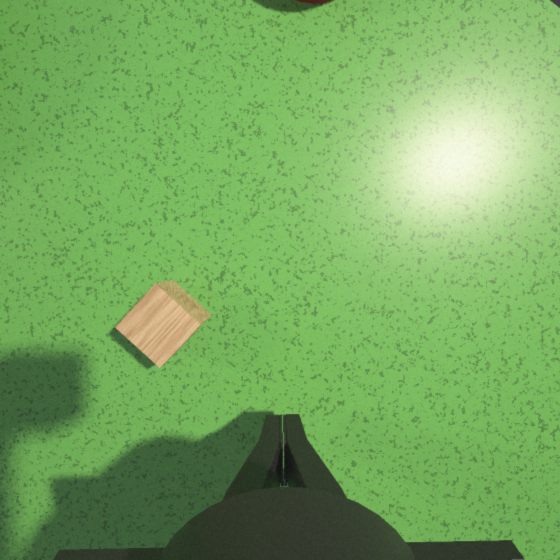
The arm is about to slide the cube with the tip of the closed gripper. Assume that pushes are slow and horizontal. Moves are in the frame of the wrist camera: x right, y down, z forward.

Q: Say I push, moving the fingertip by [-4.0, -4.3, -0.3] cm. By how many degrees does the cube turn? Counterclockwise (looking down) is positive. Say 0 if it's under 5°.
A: 31

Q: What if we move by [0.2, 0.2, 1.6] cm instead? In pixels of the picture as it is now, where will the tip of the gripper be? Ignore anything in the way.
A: [288, 423]

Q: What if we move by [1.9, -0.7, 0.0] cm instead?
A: [329, 416]

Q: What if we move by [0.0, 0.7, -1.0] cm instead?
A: [283, 464]
